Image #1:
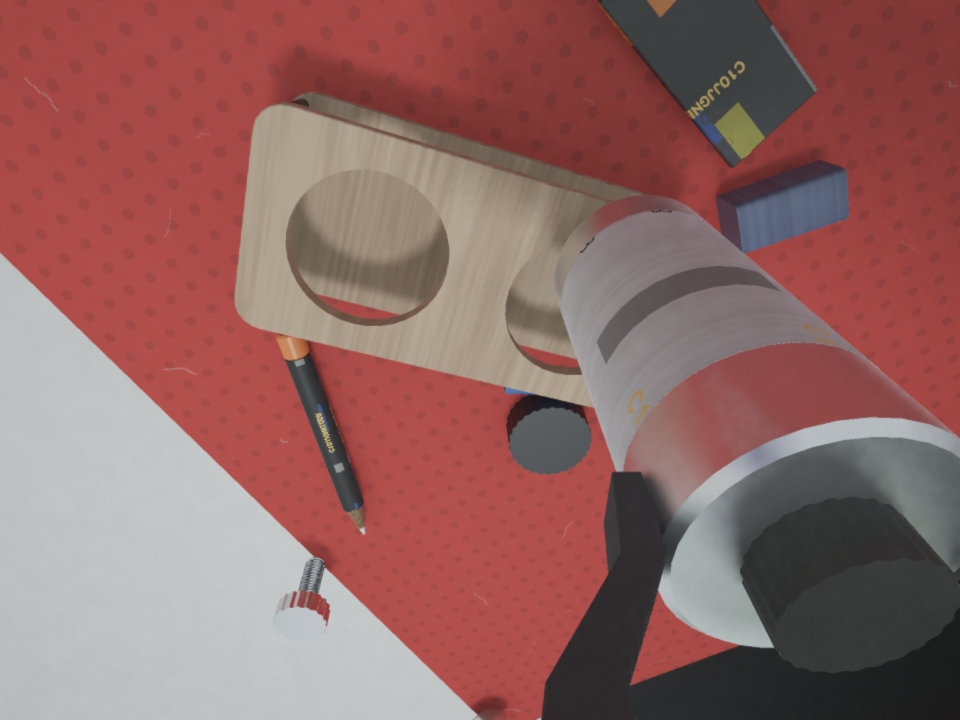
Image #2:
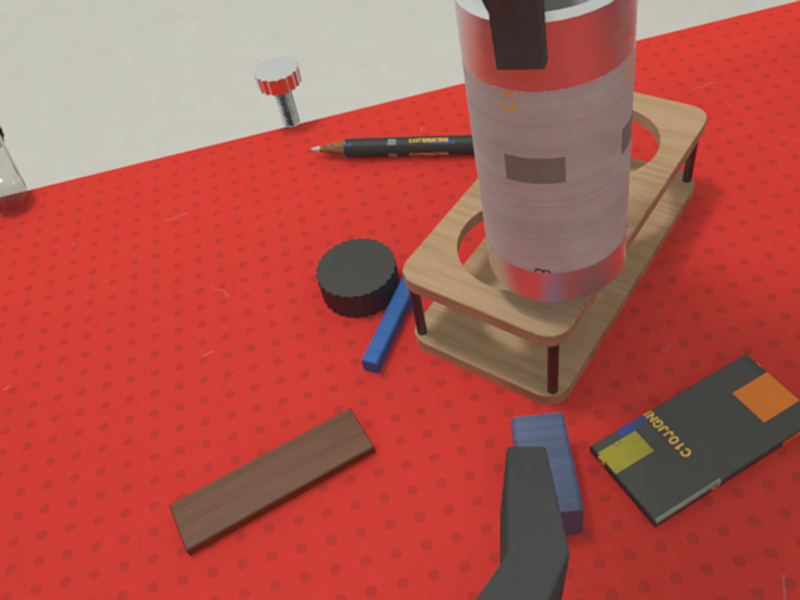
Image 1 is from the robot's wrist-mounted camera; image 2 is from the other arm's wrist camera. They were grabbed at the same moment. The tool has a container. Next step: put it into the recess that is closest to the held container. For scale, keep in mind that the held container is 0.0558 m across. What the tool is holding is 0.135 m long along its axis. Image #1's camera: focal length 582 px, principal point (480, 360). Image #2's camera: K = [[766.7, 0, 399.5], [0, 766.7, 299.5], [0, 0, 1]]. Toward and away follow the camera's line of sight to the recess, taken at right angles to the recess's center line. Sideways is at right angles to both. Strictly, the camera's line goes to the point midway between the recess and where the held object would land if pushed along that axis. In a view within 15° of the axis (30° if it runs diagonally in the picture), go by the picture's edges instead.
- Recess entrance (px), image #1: (580, 309)
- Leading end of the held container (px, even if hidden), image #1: (632, 273)
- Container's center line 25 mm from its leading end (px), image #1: (653, 304)
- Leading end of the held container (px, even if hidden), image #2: (556, 254)
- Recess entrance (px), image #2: (521, 242)
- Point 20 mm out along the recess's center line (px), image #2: (519, 209)
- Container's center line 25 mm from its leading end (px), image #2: (554, 210)
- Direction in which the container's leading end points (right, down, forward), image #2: [0.18, 0.66, 0.73]
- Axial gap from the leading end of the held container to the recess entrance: 11 mm
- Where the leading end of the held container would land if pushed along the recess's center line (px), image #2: (556, 272)
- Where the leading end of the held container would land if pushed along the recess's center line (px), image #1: (625, 262)
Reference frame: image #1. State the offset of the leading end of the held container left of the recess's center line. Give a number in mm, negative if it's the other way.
-22
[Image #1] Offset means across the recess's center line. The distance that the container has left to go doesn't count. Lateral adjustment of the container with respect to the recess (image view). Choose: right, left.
Left
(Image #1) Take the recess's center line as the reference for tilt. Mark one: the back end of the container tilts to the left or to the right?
left
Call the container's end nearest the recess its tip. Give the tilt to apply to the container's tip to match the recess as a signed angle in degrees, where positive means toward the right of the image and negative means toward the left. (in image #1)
-2°
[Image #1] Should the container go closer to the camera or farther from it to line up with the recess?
Farther
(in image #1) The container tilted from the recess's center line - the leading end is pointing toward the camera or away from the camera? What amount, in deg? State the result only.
2 degrees toward
